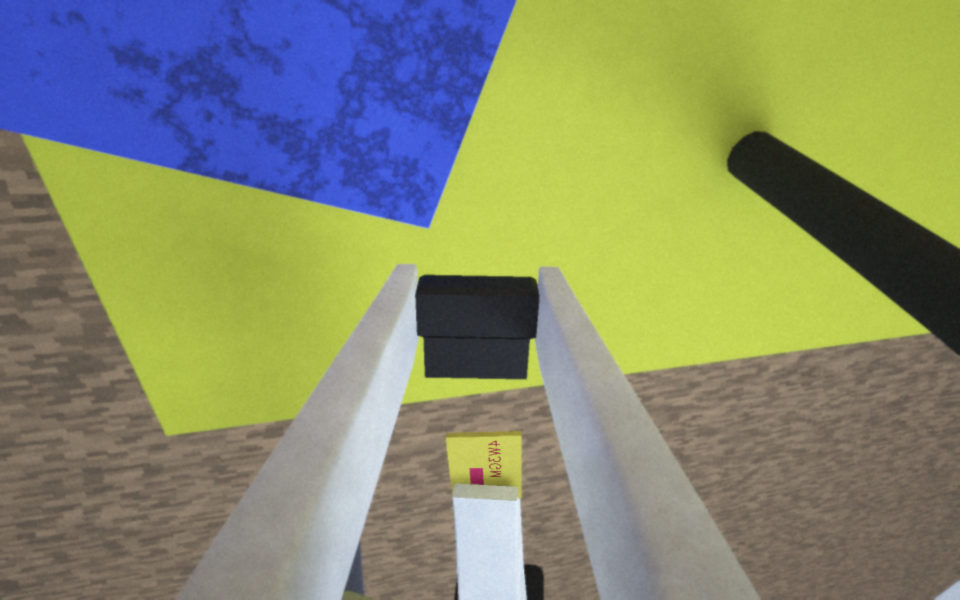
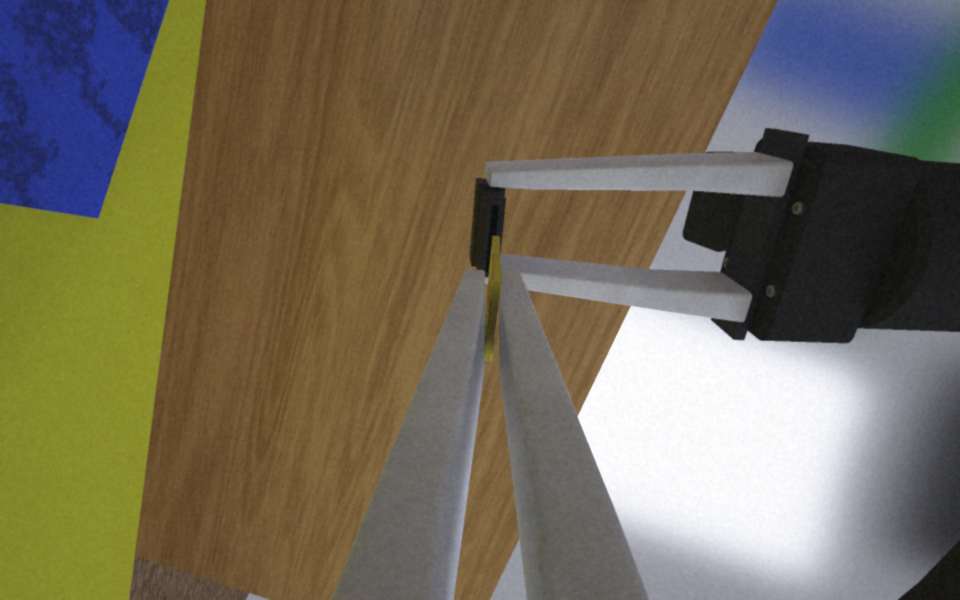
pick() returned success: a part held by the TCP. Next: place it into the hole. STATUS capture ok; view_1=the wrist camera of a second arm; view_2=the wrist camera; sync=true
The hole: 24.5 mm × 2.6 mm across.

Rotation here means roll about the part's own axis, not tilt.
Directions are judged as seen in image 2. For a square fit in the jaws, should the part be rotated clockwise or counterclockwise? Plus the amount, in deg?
Counterclockwise, 5.2 deg
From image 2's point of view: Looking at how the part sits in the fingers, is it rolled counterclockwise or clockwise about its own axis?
Clockwise
